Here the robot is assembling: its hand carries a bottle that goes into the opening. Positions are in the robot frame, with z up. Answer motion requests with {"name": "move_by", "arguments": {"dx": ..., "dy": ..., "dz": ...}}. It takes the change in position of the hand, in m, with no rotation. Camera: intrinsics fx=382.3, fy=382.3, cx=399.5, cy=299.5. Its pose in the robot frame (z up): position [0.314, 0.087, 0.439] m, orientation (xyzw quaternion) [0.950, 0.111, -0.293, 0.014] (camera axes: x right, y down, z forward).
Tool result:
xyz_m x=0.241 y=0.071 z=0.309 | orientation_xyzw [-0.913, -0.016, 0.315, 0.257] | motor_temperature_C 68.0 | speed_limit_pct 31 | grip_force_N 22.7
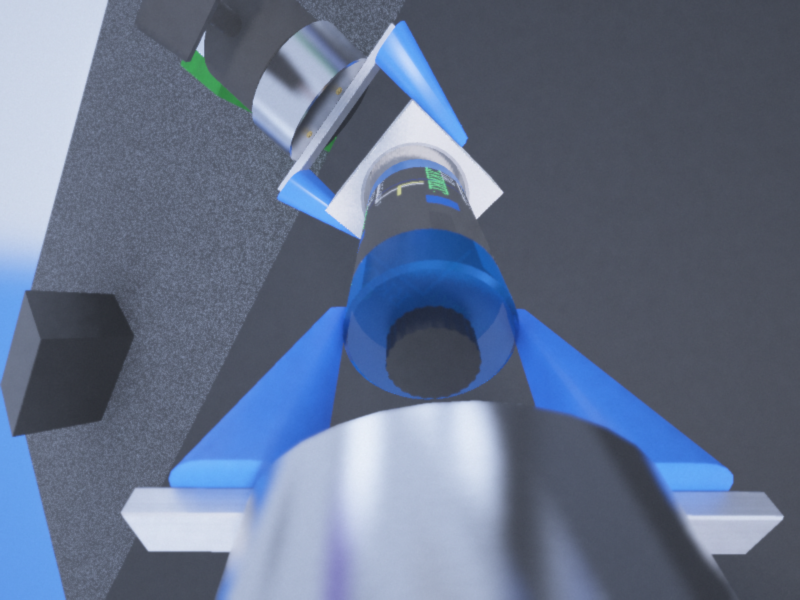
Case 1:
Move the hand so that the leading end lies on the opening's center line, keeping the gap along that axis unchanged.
{"name": "move_by", "arguments": {"dx": -0.001, "dy": 0.002, "dz": 0.002}}
